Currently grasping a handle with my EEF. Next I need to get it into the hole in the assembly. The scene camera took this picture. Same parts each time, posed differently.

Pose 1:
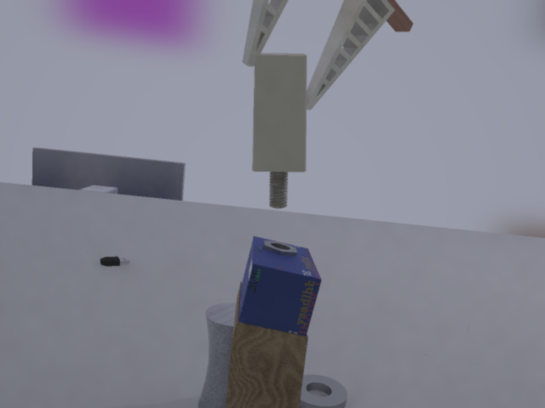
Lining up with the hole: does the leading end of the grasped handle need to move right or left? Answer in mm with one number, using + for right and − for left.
6.5

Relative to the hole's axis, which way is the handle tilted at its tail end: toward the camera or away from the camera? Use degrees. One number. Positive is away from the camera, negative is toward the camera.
-12

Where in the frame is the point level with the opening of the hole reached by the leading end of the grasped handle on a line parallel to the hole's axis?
[268, 242]

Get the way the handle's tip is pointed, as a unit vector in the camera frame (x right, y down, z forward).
[-0.01, 0.93, 0.36]

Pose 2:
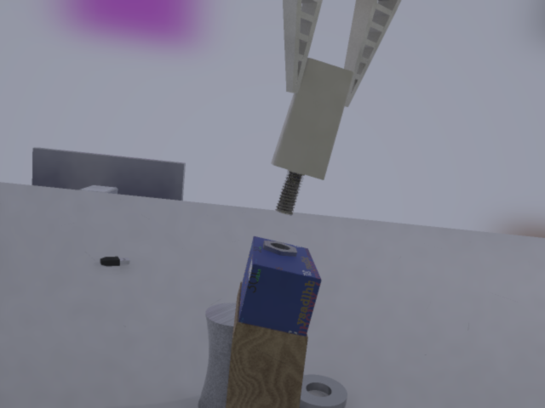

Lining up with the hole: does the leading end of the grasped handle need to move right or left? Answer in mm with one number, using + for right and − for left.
2.7

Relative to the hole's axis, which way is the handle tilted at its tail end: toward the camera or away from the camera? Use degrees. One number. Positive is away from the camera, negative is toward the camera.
3

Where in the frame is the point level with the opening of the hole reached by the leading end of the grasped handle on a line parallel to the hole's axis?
[275, 246]

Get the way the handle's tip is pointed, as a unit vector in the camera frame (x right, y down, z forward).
[-0.29, 0.95, 0.12]

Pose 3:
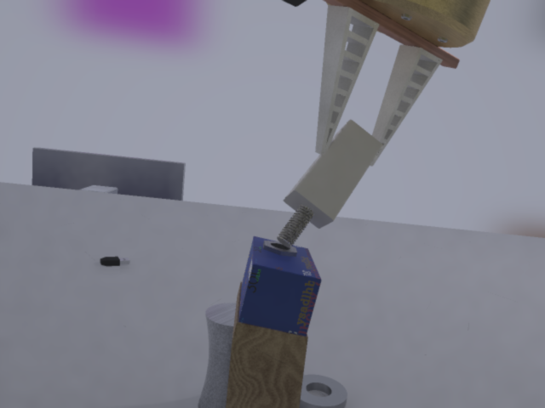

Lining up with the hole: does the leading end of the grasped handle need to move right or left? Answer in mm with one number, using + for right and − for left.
-1.3

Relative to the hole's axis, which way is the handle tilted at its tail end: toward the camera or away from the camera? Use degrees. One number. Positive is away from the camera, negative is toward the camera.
28

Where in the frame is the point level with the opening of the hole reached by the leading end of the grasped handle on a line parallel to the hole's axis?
[282, 247]

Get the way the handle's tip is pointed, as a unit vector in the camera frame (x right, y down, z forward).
[-0.57, 0.76, -0.29]

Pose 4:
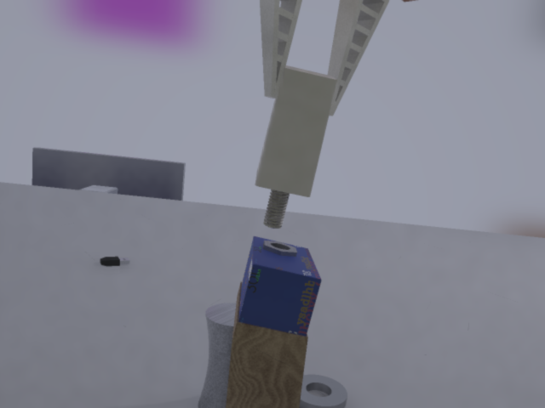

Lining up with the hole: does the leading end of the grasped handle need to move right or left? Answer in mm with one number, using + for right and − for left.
6.8

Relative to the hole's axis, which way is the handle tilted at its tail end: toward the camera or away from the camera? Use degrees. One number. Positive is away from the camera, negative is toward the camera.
-11

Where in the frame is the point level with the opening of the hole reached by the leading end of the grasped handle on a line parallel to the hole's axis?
[266, 248]

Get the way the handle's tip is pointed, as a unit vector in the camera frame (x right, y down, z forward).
[-0.22, 0.91, 0.34]

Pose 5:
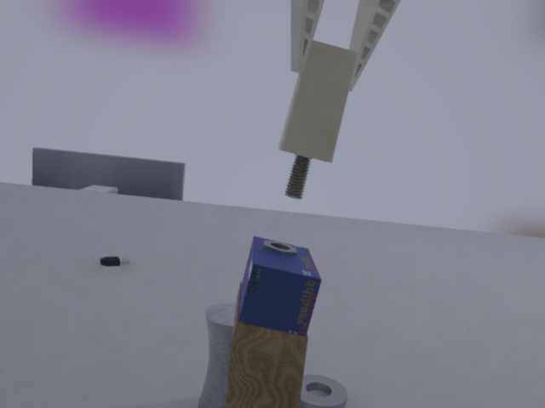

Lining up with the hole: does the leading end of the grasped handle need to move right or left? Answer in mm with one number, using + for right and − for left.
0.0

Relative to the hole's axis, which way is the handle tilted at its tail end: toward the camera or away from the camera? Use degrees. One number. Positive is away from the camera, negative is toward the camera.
0

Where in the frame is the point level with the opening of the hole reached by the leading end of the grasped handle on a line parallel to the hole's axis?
[280, 246]

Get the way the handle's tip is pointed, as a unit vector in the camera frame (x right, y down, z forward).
[-0.24, 0.96, 0.16]

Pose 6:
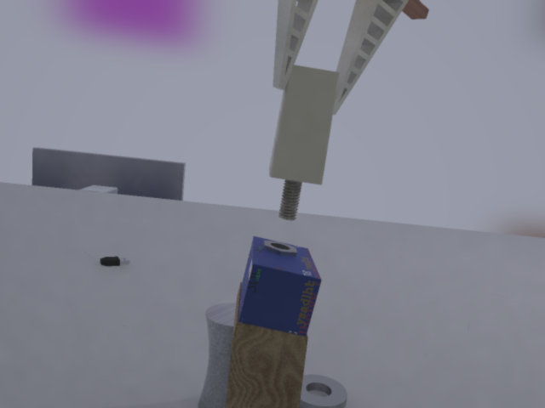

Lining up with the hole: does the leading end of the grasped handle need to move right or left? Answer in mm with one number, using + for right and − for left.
0.2

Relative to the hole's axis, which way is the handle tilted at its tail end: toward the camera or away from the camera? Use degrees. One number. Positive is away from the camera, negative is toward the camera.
-5

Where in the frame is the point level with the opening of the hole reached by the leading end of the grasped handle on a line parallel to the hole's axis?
[280, 246]

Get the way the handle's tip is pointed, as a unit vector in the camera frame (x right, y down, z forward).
[-0.16, 0.96, 0.24]

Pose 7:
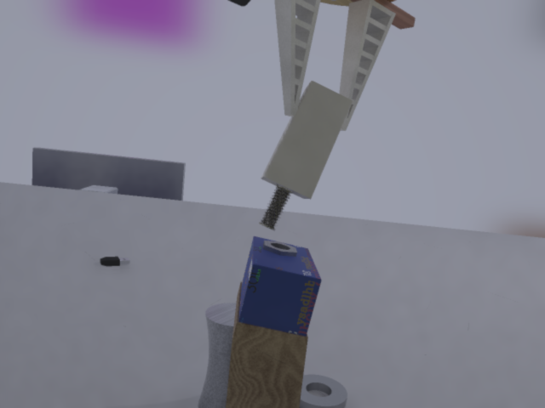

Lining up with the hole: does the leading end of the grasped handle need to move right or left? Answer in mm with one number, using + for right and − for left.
9.6

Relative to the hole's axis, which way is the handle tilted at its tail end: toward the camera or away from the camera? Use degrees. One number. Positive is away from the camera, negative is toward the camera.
10

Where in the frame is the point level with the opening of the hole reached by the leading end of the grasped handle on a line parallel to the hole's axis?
[262, 243]

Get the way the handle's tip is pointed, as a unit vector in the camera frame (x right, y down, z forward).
[-0.42, 0.91, -0.01]

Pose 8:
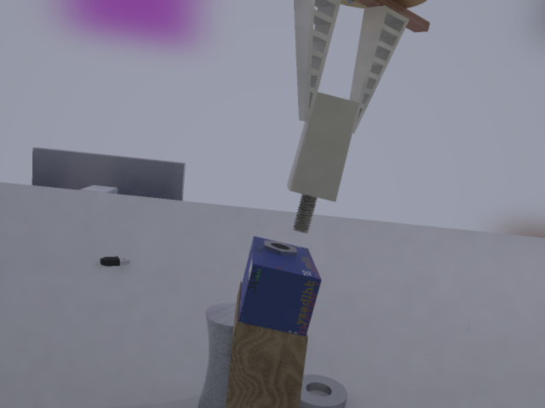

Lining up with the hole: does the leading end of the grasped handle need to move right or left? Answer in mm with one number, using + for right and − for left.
-8.7

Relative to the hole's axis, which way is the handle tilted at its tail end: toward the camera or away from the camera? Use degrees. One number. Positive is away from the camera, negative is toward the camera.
0

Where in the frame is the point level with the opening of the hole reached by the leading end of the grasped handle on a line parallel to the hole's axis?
[297, 242]

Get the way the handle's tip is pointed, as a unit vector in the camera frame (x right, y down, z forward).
[-0.24, 0.96, 0.16]
